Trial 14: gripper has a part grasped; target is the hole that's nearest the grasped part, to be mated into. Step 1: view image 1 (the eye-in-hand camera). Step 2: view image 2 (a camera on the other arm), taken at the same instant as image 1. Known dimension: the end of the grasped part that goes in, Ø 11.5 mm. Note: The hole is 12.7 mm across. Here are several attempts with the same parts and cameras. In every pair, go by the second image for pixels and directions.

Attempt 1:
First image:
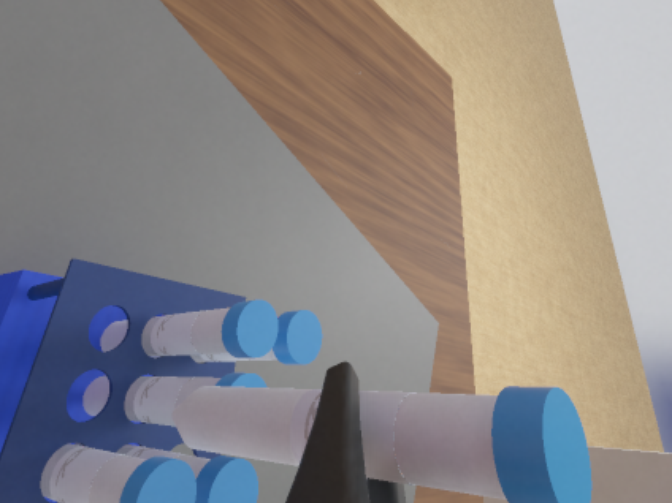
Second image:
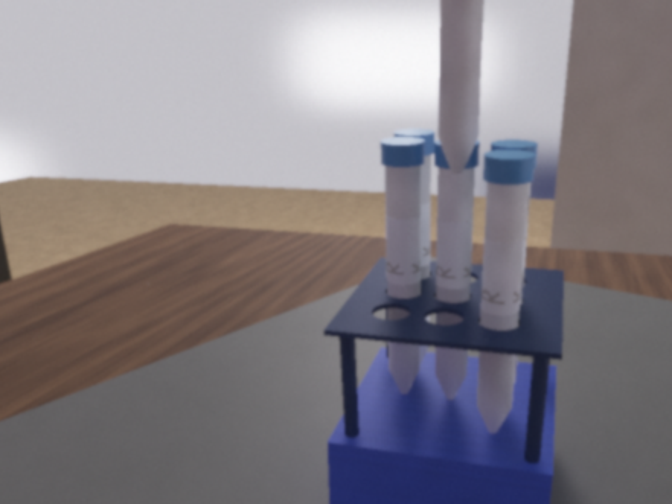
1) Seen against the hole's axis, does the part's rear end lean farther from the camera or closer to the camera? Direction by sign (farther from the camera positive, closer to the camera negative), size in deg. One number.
1
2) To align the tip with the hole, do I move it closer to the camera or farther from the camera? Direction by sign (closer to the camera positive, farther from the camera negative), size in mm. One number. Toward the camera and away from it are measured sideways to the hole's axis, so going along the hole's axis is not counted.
1

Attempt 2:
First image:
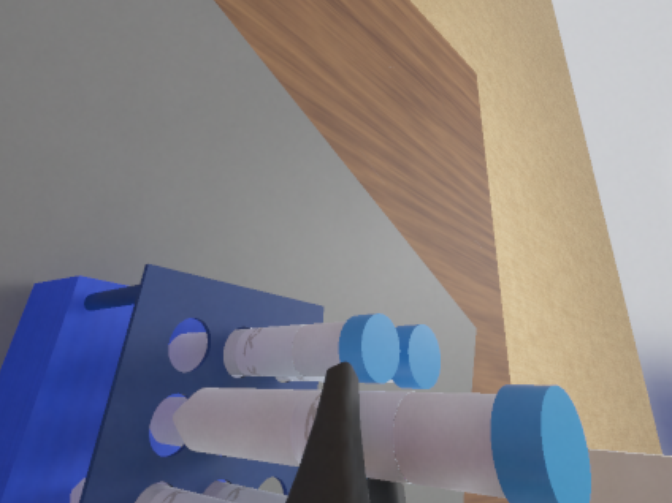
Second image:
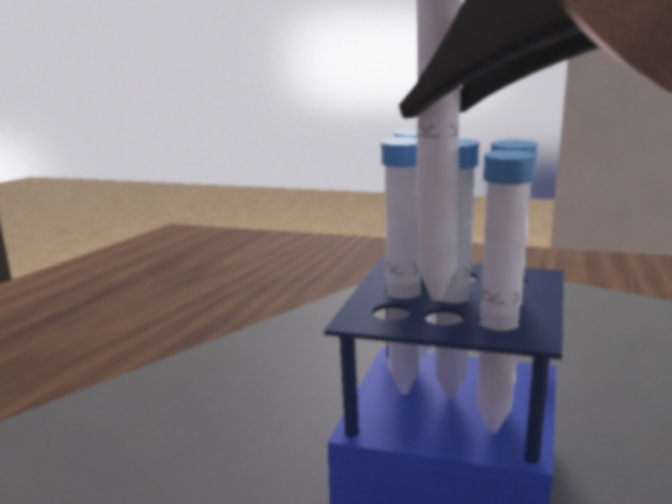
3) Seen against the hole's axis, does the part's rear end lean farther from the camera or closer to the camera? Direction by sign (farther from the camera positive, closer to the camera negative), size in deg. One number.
0
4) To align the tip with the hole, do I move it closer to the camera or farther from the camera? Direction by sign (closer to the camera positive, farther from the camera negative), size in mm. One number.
-4

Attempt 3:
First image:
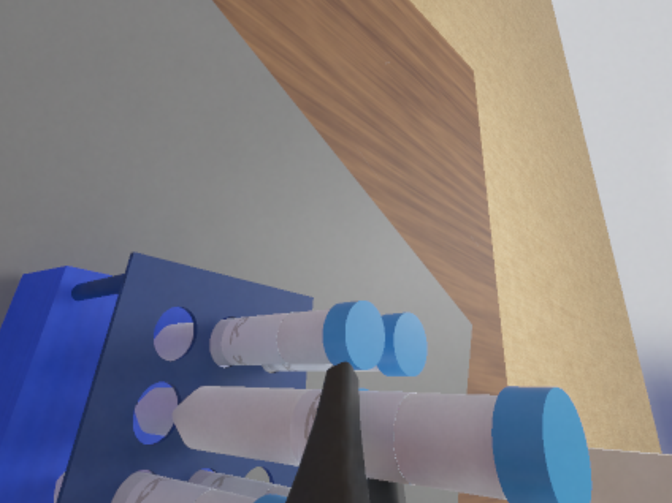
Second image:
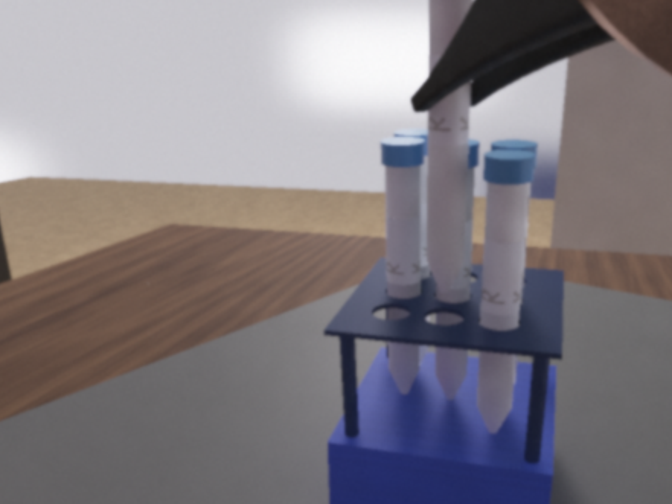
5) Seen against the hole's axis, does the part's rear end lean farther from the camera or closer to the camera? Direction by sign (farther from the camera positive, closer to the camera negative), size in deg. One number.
0
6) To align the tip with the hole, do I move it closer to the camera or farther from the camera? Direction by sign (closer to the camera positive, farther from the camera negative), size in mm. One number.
0
